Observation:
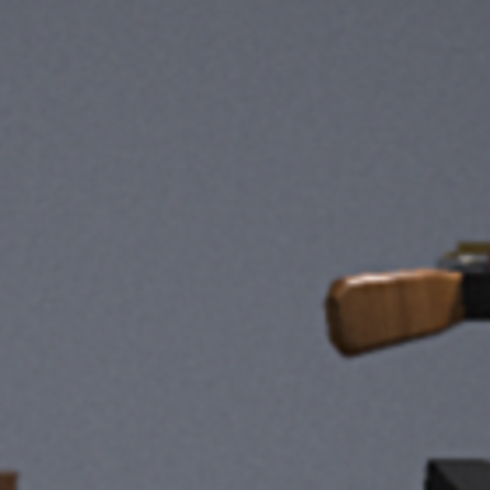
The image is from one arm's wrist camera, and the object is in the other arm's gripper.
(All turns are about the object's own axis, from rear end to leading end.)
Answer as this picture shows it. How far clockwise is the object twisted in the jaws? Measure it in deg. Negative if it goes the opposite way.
-5
